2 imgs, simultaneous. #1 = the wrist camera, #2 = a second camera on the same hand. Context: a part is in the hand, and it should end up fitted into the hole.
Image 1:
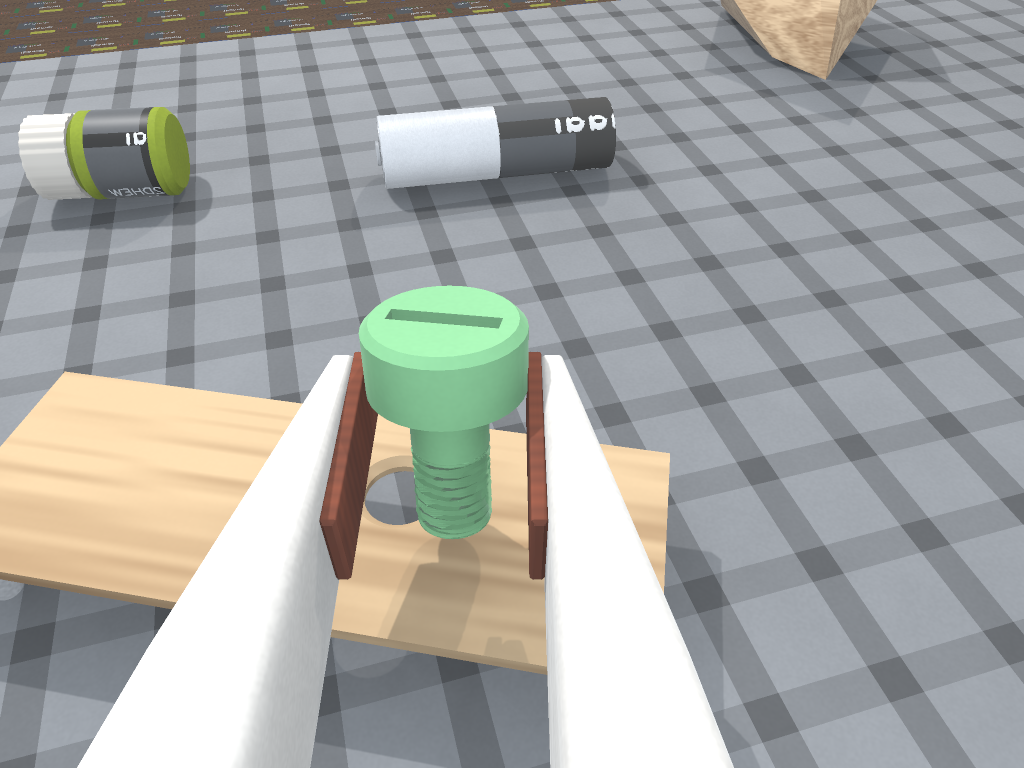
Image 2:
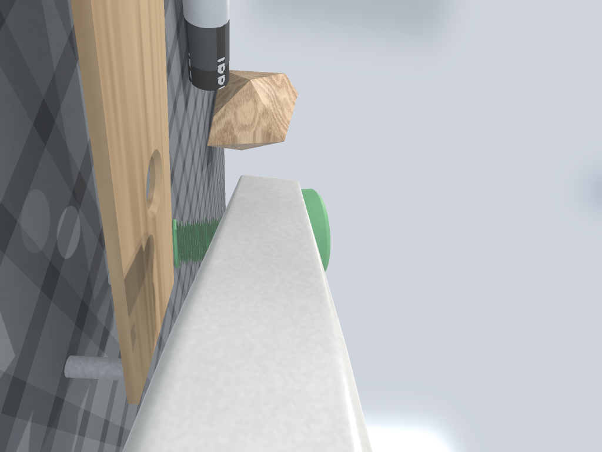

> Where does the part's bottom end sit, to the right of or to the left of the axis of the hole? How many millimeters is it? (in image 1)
8 mm right
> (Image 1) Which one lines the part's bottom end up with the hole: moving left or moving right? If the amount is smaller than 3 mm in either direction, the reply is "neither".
left
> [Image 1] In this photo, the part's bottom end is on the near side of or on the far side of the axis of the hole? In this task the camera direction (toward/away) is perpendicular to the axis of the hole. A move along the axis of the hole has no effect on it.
near side
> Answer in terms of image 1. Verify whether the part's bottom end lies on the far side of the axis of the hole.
no
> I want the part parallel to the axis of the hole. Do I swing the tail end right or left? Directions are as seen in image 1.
left
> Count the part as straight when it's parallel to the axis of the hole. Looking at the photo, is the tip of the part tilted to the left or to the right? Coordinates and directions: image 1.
To the left.
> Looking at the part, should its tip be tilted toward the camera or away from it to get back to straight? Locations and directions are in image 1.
away
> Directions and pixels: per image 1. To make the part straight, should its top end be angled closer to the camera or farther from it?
It should be angled closer to the camera.
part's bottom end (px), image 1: (454, 515)
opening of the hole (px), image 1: (400, 490)
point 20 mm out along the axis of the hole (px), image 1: (387, 409)
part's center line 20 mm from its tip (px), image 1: (448, 410)
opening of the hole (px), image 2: (154, 183)
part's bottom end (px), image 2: (173, 243)
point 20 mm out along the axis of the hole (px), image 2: (241, 191)
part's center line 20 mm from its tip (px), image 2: (258, 238)
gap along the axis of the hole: 5 mm
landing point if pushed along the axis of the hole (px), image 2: (150, 242)
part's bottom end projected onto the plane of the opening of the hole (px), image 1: (456, 534)
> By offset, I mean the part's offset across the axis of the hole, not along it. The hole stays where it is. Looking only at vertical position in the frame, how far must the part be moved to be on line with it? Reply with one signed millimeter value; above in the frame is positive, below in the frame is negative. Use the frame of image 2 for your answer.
+14 mm
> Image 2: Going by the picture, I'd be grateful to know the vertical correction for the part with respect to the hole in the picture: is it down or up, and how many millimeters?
Up, 14 mm
